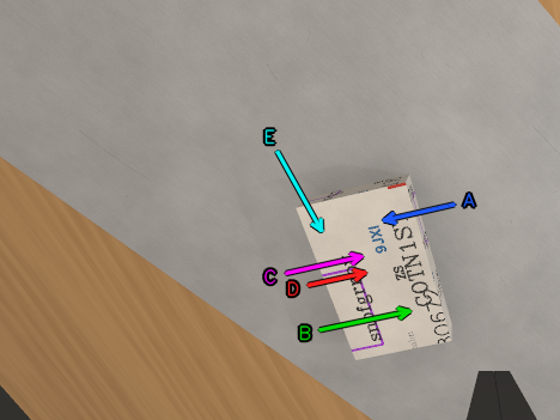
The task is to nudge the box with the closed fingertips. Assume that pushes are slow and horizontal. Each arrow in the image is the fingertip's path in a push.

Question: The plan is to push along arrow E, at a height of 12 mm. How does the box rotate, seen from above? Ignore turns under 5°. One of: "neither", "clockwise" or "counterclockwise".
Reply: counterclockwise

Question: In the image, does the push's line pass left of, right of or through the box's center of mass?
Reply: Left of it

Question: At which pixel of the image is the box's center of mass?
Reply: (381, 271)

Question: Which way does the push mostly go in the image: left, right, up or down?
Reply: down

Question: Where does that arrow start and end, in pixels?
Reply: From (277, 152) to (321, 230)
